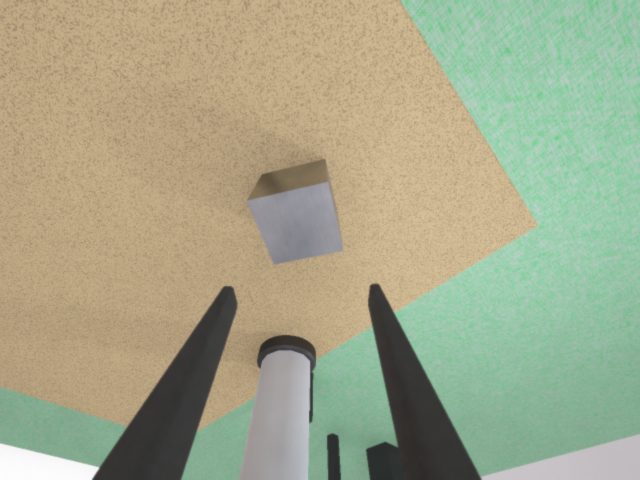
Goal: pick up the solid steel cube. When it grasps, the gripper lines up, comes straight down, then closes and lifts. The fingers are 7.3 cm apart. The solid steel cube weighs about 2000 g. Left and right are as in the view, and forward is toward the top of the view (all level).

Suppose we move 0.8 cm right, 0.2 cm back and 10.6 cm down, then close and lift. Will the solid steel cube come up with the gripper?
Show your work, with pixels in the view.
Open fingertips: (276, 212) and (356, 211)
Their height above the table: 3.8 cm
Way in: a finger hits the solid steel cube at (269, 219).
Answer: No.

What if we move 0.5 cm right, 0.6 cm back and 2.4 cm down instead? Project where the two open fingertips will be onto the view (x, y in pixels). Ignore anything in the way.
(255, 275) and (368, 274)

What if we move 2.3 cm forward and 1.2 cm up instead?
(219, 278) and (378, 275)

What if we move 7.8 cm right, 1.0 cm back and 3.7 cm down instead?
(365, 266) and (469, 265)

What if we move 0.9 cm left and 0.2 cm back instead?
(220, 298) and (352, 296)

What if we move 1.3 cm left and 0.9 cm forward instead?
(207, 284) and (345, 282)

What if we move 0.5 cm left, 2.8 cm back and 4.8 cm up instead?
(207, 418) and (369, 415)

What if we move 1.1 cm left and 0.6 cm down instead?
(218, 288) and (346, 286)

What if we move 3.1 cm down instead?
(248, 261) and (360, 260)
